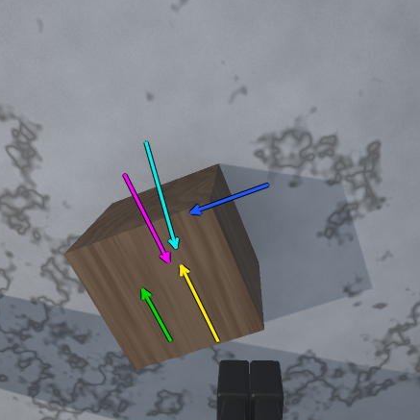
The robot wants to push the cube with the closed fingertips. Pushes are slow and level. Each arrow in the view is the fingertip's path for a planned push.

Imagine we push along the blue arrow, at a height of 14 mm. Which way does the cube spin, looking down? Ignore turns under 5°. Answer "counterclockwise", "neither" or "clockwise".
counterclockwise
